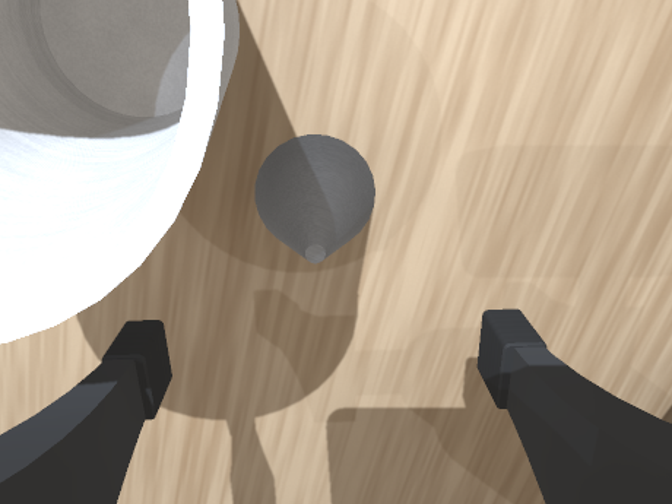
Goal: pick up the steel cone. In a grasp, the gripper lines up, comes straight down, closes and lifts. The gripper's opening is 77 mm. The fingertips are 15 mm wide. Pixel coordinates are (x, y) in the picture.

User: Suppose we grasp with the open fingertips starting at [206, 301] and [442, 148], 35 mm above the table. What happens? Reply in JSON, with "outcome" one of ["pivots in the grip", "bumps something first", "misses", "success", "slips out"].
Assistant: {"outcome": "success"}
